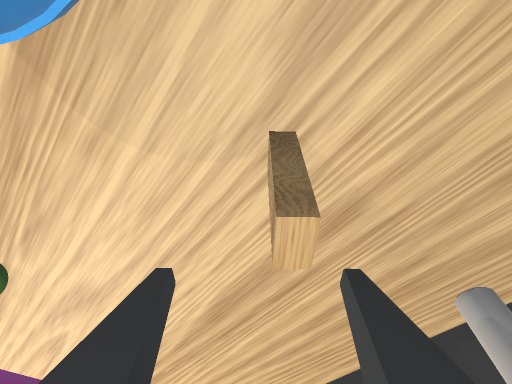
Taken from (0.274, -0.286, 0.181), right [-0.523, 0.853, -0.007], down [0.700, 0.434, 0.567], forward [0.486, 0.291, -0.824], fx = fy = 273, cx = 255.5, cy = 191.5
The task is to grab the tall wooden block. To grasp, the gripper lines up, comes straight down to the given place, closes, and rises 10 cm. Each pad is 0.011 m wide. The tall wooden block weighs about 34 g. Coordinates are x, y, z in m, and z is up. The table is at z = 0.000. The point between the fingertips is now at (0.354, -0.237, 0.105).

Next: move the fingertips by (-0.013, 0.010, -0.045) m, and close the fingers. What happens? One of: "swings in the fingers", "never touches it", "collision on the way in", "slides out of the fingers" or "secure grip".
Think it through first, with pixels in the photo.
Open fingertips: (221, 201) and (351, 201)
Their height above the table: 0.061 m
Way in: clear.
The fingers overlap it by 0.032 m from their tips.
Width at the pads: 0.018 m
Once gripped, the pads press on it head-on.
Weight: about 34 g
Center of mass: (286, 188), 0.001 m horizontally from the middle of where it's gripped
The pads can hold that.
Answer: secure grip

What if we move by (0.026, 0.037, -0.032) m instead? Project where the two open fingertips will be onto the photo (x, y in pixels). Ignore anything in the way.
(228, 277) and (346, 277)

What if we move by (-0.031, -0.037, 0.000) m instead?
(103, 184) and (319, 184)
